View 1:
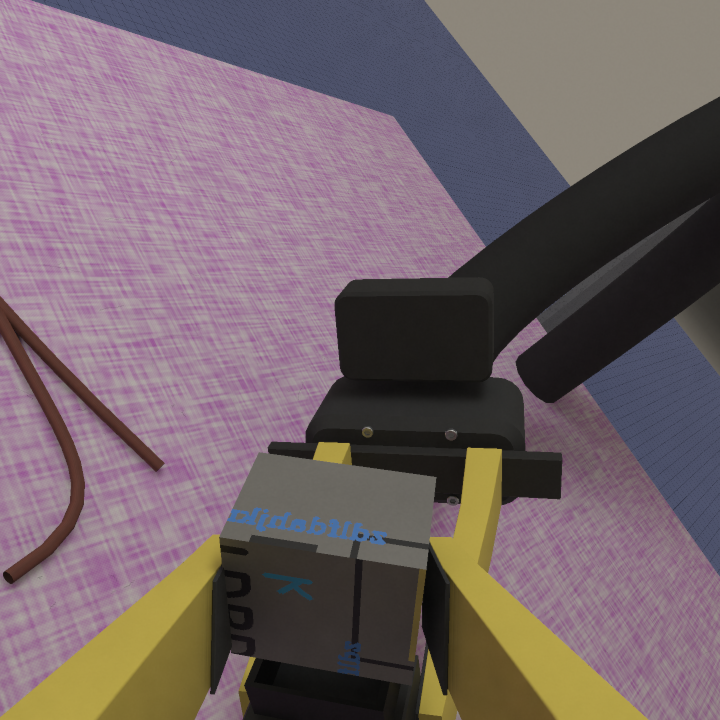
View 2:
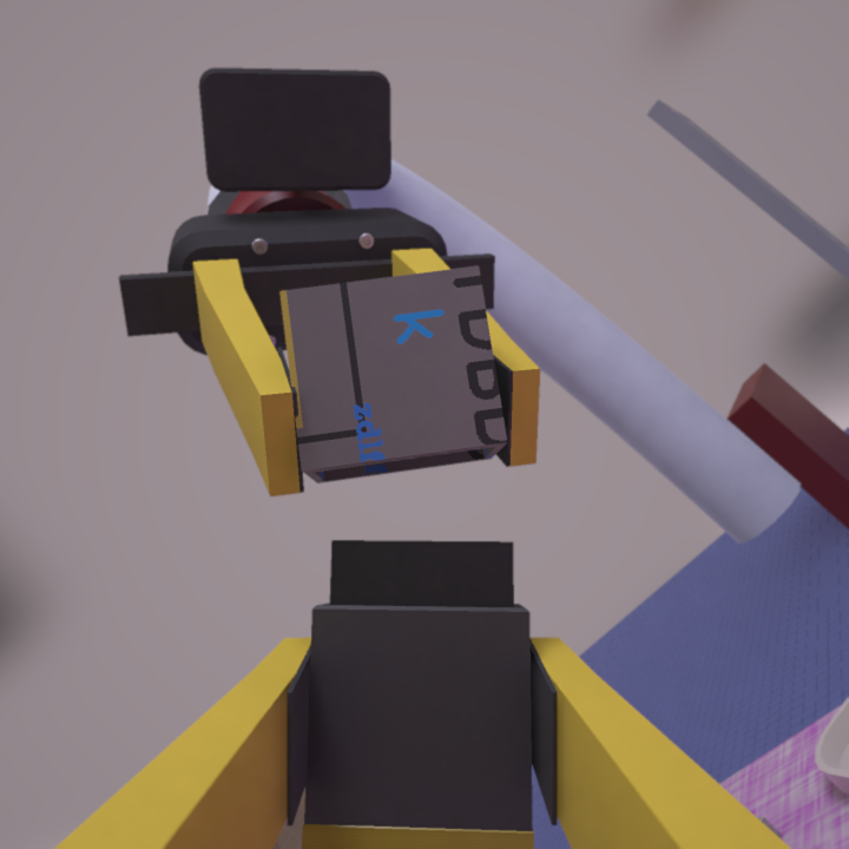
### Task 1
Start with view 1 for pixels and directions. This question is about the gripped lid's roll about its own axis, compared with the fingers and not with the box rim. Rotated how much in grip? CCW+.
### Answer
-11°
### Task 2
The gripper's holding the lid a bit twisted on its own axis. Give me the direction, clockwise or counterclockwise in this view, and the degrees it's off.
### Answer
Clockwise, 11°
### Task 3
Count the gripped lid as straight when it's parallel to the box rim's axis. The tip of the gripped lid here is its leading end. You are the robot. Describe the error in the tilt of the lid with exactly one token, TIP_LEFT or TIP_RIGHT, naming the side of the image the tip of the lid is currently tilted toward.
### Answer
TIP_LEFT
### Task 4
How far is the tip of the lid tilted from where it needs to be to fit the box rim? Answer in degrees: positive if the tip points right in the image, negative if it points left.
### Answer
-9°
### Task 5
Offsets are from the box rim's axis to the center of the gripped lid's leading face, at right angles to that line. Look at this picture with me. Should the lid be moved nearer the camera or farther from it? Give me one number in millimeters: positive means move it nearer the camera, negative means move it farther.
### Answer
-2 mm
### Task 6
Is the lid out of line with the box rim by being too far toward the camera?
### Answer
Yes
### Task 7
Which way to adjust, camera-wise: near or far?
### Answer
Far.
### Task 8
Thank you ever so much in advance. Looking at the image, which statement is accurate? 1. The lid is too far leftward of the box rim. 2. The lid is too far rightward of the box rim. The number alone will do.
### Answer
2
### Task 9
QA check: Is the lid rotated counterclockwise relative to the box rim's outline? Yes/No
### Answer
Yes
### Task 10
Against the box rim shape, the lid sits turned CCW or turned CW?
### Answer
CCW
